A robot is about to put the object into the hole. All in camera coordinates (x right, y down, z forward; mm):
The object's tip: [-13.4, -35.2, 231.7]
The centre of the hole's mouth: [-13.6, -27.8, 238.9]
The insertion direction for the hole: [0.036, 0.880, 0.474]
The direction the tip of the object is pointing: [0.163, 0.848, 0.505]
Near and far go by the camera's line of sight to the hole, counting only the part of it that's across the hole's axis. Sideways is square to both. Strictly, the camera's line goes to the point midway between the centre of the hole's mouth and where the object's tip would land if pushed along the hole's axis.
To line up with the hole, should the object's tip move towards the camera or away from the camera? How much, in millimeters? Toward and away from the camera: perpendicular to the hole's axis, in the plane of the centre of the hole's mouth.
away, 3 mm

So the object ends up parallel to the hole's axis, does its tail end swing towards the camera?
no

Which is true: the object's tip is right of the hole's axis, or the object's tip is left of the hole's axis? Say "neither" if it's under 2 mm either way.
neither

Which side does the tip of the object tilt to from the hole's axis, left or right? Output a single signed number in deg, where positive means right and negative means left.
7
